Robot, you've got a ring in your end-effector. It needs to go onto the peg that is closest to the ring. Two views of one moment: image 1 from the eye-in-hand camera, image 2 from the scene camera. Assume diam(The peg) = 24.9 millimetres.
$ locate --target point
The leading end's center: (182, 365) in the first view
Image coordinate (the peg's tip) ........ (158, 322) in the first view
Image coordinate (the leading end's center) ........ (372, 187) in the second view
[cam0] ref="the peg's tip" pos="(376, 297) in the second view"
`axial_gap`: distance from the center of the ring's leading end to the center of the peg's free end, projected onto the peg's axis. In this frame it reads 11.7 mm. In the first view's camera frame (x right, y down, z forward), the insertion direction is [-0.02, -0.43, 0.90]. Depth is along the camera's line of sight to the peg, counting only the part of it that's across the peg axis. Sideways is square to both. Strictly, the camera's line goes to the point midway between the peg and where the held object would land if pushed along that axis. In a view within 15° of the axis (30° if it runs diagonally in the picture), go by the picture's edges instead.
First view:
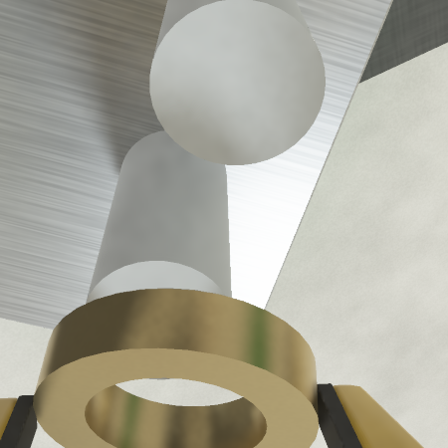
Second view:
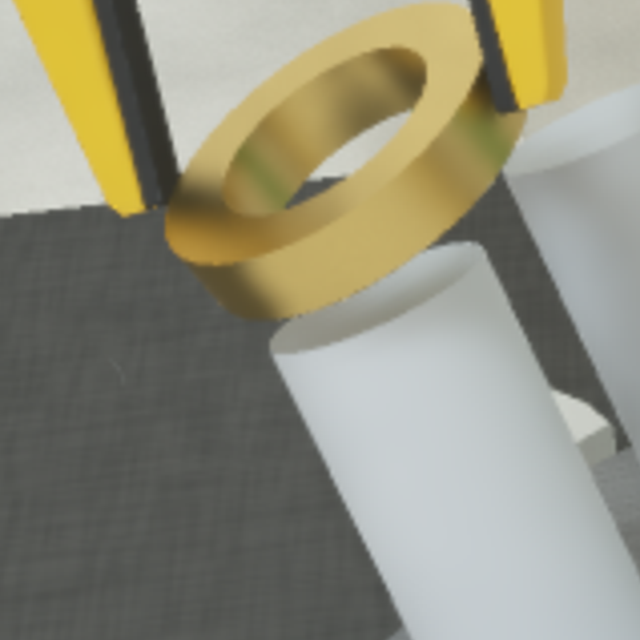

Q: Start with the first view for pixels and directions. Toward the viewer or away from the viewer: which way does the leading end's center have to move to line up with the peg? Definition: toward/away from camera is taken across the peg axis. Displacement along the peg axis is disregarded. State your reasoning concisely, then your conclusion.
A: The first view: leading end at (182, 365), peg at (158, 322)
The second view: leading end at (372, 187), peg at (376, 297)
Let g be the gap along the axis, d the offset away from the first view's camera, and s the offset to the right in the first view
s ≈ 4.3 mm
In the first view it looks 5.9 mm out along the axis: 0.64 g + 0.77 d - 0.02 s = 5.9
In the second view it looks 11.1 mm out along the axis: 0.97 g - 0.19 d - 0.13 s = 11.1
Solving: g = 11.6 mm, d = -1.9 mm
Answer: away
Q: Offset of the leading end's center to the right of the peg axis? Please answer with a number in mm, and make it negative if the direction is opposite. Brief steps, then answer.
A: Leading end at (182, 365), peg at (158, 322)
Gap along the axis ≈ 11.7 mm
Pushed straight on, it lands at (184, 315)
Its miss has a component of 25.9 px to the right
Scale that way ≈ 6.02 px/mm
Offset = 25.9 / 6.02 = 4.3 mm
Answer: 4.3
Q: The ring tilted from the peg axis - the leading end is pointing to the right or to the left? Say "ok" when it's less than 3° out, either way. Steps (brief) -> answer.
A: Leading end at (182, 365)
10 mm back along its center line: (175, 430)
If it were straight, that would be at (179, 417)
The difference has a component of 2.9 px to the left
At about 7.2 px/mm, that's 2.9 / 7.2 = 0.4 mm
Its tail end leans asin(0.4 / 10) = 2° that way, so its leading end points to the right
Answer: ok
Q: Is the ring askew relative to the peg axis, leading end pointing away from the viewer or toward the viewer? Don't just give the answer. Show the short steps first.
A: If it were straight, the ring would be seen about 43° from end-on
It's seen about 61° from end-on
Its tail end leans 61 - 43 = 18° away from the viewer, so its leading end points toward the viewer
Answer: toward
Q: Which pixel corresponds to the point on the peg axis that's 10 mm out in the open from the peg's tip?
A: (153, 365)
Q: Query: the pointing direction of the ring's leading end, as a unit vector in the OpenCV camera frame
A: [0.05, -0.68, 0.73]
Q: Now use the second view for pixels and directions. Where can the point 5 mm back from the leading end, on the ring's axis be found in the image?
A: (346, 155)
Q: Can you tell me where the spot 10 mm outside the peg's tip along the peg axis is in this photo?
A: (338, 218)
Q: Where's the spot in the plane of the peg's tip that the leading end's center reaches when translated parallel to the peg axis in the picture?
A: (416, 280)
